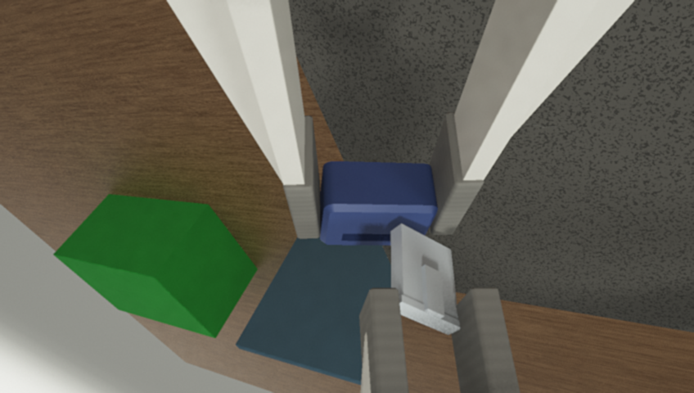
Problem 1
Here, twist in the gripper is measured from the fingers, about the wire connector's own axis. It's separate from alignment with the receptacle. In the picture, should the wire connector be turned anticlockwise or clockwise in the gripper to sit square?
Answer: anticlockwise
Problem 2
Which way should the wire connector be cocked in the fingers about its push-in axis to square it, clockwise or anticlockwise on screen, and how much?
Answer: anticlockwise, 31°
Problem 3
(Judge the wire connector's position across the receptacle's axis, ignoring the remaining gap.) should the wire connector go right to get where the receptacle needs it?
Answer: no
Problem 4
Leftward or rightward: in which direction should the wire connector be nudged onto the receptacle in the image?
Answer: Leftward
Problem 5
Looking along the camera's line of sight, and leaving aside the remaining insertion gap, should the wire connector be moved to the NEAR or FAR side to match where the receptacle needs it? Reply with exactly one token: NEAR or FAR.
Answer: FAR
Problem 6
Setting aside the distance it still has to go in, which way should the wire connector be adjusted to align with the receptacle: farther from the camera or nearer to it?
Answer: Farther
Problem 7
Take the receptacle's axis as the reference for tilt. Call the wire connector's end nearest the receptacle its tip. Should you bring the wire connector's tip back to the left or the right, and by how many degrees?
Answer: The left, 4°
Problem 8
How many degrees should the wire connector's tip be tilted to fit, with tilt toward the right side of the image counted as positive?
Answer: -4°
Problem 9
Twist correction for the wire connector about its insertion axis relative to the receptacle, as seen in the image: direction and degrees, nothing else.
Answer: counterclockwise 30°
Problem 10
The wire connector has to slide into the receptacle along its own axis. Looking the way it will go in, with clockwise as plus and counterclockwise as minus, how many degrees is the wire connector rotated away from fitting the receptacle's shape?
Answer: +30°
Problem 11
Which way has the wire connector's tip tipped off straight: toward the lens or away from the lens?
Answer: Away from the lens, by 11°.
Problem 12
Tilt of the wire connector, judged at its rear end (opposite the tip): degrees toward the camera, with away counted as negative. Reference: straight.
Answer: 11°
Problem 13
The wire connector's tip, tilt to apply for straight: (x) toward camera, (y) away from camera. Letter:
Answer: x
